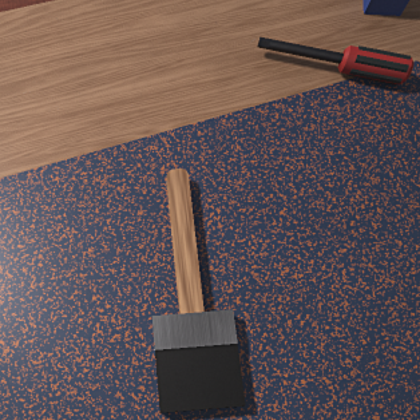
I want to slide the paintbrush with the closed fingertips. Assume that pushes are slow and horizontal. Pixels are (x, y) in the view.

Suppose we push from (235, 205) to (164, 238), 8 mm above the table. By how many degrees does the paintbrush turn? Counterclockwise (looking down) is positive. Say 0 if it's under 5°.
17
